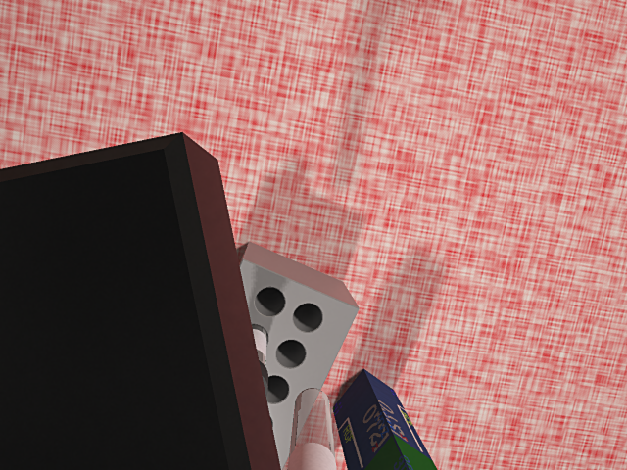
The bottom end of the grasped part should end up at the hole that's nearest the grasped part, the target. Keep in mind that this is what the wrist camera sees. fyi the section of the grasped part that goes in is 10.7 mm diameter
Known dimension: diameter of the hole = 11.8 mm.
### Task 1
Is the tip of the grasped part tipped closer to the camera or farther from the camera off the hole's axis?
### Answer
Farther
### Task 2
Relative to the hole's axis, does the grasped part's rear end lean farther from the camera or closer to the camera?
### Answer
Closer
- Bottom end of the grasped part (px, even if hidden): (312, 404)
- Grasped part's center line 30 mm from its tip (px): (312, 450)
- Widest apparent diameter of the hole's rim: 30 px
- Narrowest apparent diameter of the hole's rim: 28 px
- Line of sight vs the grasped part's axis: 20°
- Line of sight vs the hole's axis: 23°
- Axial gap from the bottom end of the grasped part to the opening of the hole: 42.6 mm
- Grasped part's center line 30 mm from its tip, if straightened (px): (322, 467)
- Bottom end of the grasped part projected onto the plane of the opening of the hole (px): (303, 350)
